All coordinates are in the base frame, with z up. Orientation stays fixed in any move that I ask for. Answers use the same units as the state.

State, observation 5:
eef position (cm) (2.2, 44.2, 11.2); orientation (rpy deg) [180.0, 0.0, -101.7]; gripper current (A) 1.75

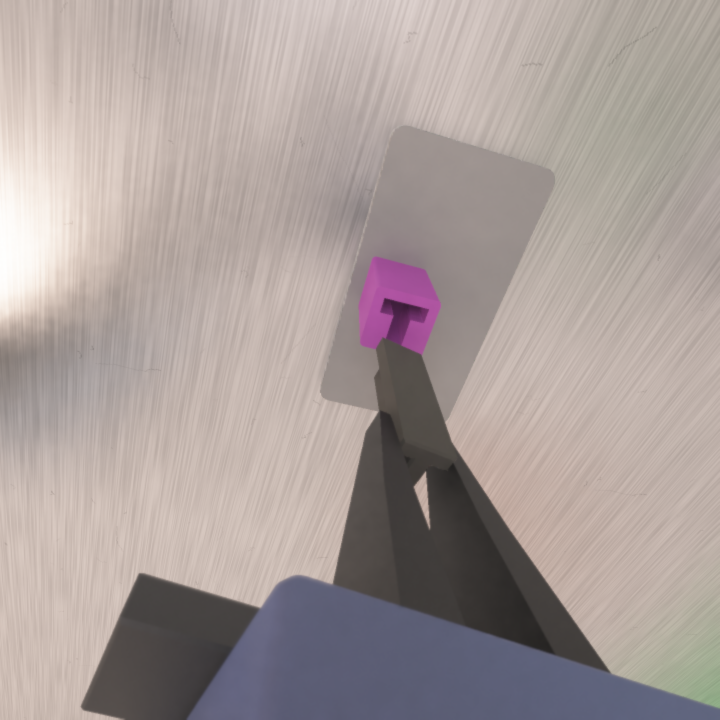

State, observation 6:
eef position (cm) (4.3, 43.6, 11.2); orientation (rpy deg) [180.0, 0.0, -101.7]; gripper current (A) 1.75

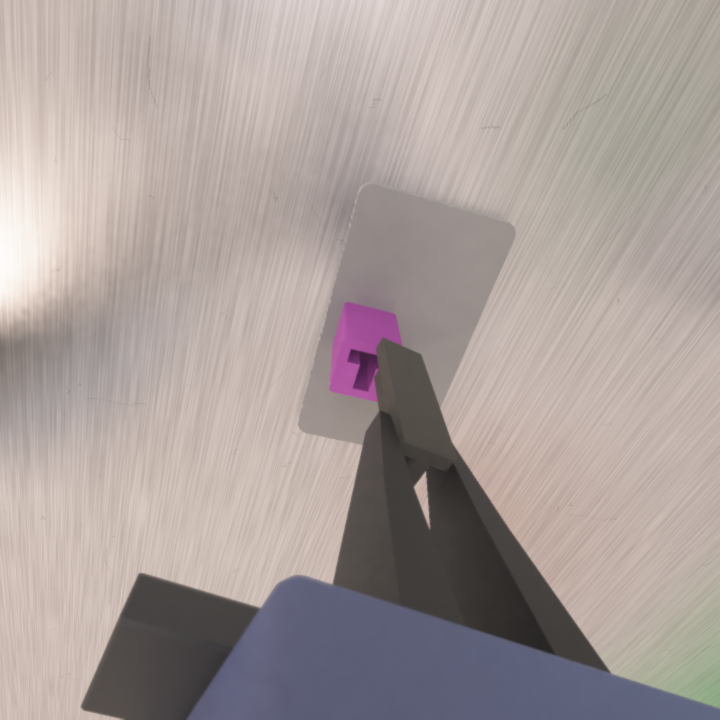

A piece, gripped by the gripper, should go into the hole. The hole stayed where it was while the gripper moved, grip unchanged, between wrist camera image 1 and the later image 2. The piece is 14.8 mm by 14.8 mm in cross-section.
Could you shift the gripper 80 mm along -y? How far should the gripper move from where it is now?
(0.0, -8.0, 0.0)
